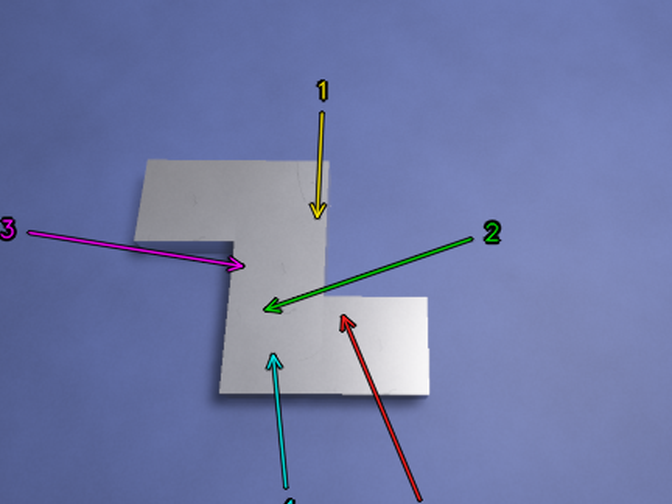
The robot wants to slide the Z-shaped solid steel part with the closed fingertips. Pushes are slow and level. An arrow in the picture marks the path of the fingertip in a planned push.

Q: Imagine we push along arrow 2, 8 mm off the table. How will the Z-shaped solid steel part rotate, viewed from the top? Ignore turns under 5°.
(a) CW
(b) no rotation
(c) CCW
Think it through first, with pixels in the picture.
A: The push goes from [471, 239] to [266, 309].
In the picture, it goes mostly left.
The center of mass is at [280, 274].
The push's line passes below the center of mass.
Pushing left, below the center of mass, turns it clockwise.
Answer: a
